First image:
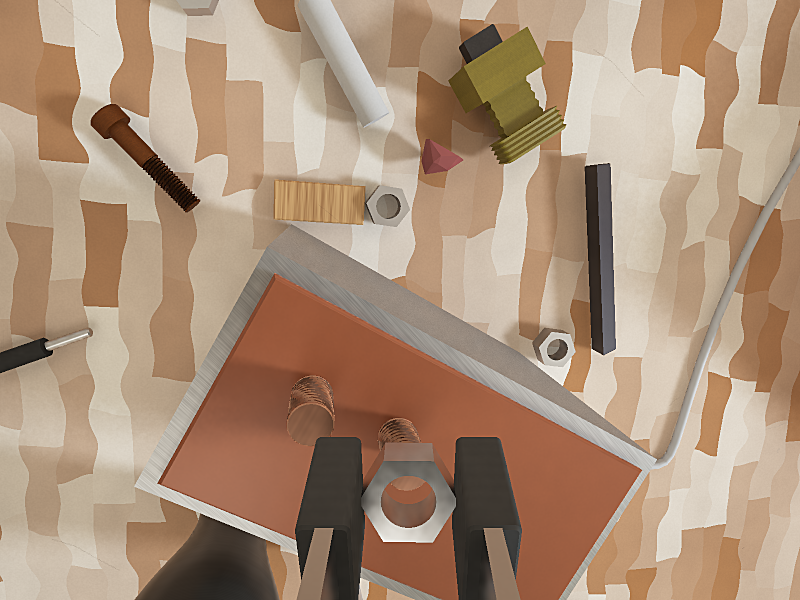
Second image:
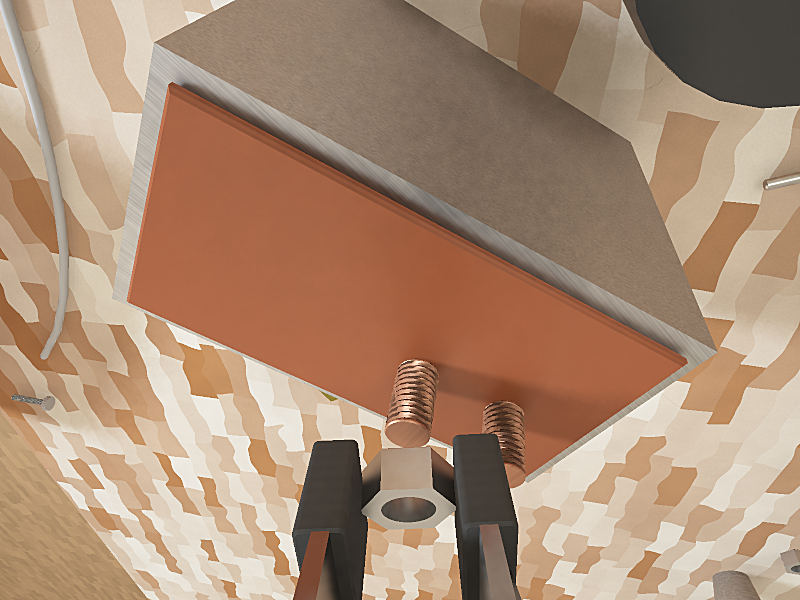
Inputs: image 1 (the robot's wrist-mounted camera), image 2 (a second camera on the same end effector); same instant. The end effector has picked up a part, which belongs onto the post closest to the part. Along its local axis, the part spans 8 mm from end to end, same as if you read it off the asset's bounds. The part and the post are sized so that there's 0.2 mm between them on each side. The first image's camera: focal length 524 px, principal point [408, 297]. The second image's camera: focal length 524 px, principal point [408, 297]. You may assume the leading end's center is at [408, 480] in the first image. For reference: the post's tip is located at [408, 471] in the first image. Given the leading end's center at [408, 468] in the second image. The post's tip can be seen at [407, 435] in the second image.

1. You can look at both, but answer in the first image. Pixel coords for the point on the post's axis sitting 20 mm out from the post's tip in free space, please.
[426, 527]
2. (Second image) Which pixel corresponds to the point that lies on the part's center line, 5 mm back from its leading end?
[408, 492]
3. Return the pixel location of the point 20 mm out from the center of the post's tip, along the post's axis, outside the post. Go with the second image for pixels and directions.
[390, 529]
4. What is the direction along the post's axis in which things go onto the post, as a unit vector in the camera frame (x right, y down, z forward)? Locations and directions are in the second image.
[0.15, -0.64, 0.76]
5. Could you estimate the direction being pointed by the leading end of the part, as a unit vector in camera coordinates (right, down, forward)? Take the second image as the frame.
[-0.02, -0.68, 0.74]
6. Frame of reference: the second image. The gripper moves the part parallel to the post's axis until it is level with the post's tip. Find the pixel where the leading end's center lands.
[412, 440]
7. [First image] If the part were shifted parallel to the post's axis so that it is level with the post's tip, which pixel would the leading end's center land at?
[403, 464]
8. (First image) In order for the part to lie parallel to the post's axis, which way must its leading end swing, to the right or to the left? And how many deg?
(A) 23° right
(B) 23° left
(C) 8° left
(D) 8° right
C
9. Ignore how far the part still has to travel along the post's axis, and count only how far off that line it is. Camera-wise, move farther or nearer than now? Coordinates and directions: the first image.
Farther
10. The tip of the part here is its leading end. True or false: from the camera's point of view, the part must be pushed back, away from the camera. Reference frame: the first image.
True
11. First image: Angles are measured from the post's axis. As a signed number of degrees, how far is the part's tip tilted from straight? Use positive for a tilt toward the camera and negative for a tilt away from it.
-6°
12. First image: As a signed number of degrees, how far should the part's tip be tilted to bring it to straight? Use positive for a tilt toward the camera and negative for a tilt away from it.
+6°
